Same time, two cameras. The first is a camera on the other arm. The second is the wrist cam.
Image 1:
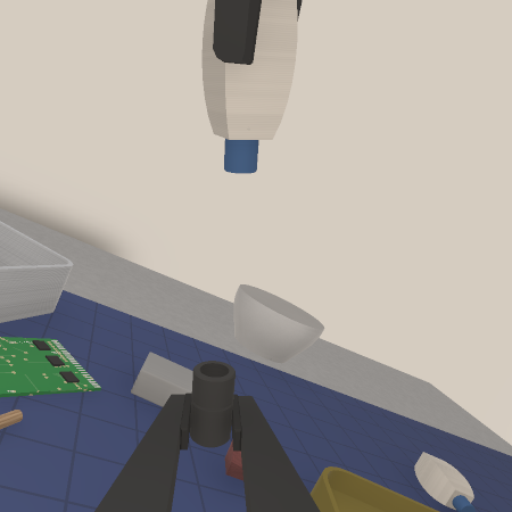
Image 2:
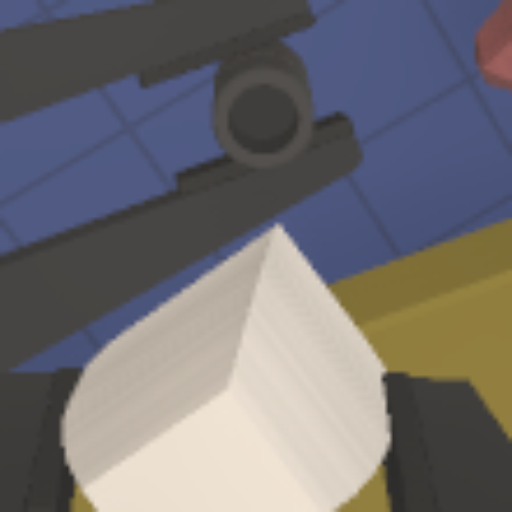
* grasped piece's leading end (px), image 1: [240, 170]
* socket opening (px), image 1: [214, 370]
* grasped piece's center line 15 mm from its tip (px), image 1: [243, 110]
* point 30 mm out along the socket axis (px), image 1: [220, 276]
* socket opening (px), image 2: [263, 119]
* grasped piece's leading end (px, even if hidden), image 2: [267, 291]
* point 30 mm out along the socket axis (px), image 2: [266, 177]
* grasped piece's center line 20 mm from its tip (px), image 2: [244, 365]
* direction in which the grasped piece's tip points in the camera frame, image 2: [0.11, -0.11, 0.99]
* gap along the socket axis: 60.0 mm
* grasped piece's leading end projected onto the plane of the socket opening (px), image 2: [260, 146]
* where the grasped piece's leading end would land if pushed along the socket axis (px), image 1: [224, 372]

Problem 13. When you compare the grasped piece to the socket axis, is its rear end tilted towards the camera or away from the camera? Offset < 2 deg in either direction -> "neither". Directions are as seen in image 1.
towards

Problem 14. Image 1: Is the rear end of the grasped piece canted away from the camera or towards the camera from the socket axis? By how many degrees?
6.2 deg towards

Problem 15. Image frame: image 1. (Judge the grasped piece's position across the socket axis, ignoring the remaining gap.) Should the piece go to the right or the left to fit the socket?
It should go to the left.

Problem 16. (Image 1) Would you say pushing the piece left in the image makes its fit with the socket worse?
No

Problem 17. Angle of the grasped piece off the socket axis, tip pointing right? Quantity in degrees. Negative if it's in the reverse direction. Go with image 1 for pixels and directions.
1.4

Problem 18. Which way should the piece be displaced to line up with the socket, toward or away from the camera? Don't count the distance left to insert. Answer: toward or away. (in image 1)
away

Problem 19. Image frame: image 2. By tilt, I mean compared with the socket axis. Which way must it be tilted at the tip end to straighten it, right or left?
left

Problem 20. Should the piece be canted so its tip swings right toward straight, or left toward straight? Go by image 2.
Left
